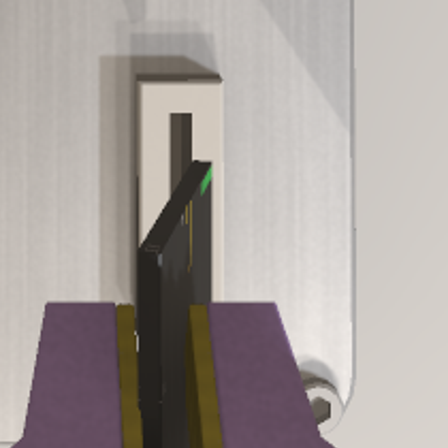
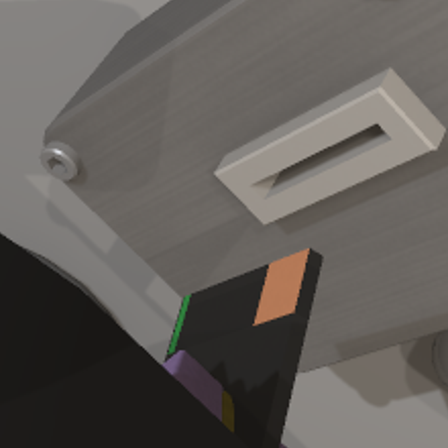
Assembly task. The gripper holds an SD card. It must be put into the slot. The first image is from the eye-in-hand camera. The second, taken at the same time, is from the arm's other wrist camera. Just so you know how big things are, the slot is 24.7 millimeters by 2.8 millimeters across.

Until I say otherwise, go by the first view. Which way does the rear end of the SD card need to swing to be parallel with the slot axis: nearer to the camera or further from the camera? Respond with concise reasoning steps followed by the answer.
Leading end at (203, 271)
30 mm back along its center line: (153, 384)
If it were straight, that would be at (245, 397)
The difference has a component of 36.2 px nearer to the camera
At about 11.59 px/mm, that's 36.2 / 11.59 = 3.1 mm
Its rear end leans asin(3.1 / 30) = 6° that way, so its leading end points further from the camera
Final answer: Further
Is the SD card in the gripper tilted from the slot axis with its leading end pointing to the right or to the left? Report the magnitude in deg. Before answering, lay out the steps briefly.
Leading end at (203, 271)
30 mm back along its center line: (153, 384)
If it were straight, that would be at (245, 397)
The difference has a component of 83.5 px to the left
At about 11.45 px/mm, that's 83.5 / 11.45 = 7.3 mm
Its rear end leans asin(7.3 / 30) = 14° that way, so its leading end points to the right
Final answer: Right, 14 deg
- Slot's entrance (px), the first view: (181, 212)
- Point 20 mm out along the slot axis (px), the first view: (200, 271)
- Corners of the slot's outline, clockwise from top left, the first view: (169, 112), (192, 112), (192, 312), (170, 313)
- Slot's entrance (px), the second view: (316, 163)
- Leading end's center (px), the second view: (249, 276)
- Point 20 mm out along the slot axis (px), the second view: (253, 273)
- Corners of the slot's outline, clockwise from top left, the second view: (249, 185), (377, 123), (391, 139), (263, 200)
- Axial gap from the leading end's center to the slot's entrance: 20.6 mm
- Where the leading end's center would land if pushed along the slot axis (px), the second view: (315, 163)
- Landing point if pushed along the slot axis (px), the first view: (182, 211)
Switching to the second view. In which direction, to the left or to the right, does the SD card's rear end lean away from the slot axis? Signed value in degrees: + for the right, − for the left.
13
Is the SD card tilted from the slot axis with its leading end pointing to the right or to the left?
Left
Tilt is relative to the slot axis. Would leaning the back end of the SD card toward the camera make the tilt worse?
No
